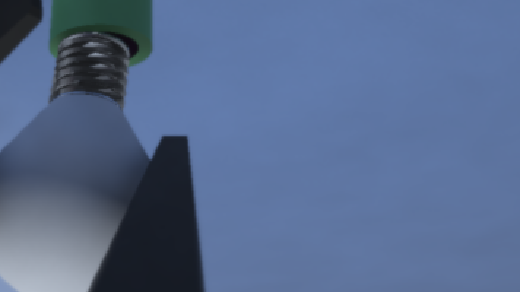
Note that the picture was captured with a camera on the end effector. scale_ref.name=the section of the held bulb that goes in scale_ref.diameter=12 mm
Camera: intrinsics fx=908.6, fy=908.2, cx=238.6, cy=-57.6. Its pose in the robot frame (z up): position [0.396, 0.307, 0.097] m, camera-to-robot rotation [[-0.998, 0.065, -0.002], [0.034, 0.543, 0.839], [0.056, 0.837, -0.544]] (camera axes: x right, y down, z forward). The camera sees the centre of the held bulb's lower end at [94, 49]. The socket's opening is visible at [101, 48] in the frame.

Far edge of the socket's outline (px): [100, 64]
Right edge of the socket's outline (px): [138, 49]
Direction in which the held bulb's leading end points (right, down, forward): [0.02, -0.76, 0.65]
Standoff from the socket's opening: 1.0 mm
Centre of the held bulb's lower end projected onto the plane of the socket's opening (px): [94, 44]
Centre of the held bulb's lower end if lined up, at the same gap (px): [101, 53]

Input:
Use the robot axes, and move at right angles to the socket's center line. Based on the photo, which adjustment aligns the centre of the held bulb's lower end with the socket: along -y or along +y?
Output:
+y

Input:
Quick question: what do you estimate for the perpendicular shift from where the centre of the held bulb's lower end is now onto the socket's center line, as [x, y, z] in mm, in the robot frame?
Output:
[-0.8, 1.6, 0.0]

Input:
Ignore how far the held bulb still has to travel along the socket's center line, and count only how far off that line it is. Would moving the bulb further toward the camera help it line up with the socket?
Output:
No

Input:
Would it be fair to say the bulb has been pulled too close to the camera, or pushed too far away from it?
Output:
pulled

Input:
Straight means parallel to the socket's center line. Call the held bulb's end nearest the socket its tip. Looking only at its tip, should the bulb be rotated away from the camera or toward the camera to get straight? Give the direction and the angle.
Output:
Toward the camera, 7°

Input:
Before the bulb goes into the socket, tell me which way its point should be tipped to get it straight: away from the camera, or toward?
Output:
Toward

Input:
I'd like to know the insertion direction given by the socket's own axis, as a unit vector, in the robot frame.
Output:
[0.00, 0.00, -1.00]
